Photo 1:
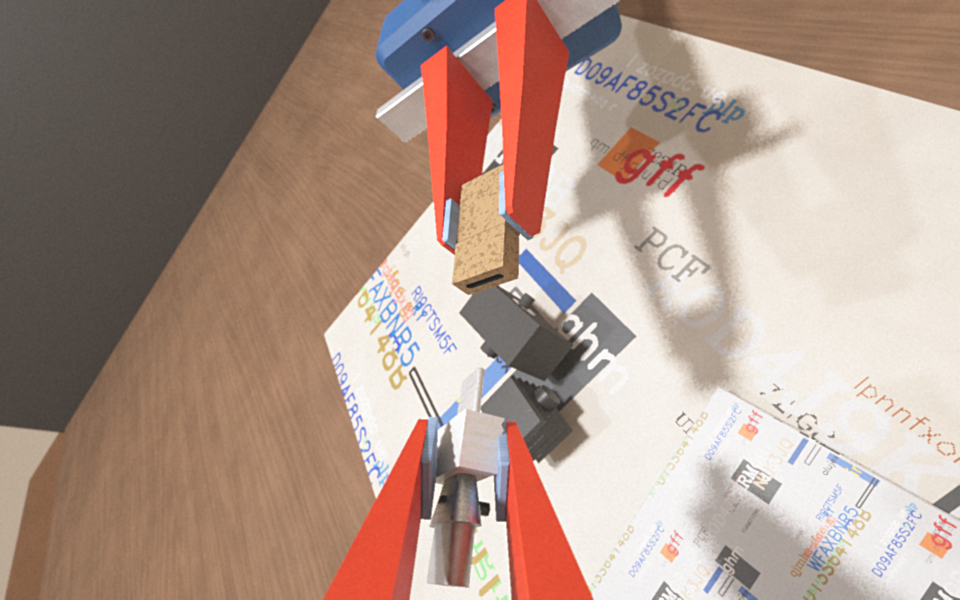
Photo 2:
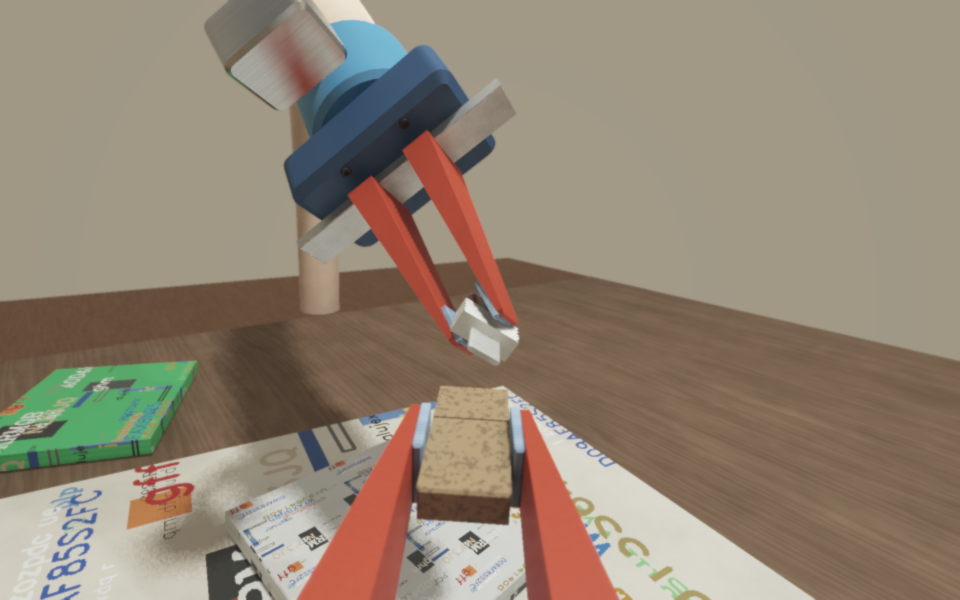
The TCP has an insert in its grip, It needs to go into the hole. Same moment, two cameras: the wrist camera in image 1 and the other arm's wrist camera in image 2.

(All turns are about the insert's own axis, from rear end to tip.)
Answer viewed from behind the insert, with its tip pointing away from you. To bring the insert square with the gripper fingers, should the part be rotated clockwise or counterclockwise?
counterclockwise

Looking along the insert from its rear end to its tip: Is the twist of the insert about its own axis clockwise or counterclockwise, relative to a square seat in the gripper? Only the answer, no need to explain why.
clockwise

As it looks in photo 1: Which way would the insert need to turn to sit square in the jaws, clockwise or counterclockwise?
counterclockwise
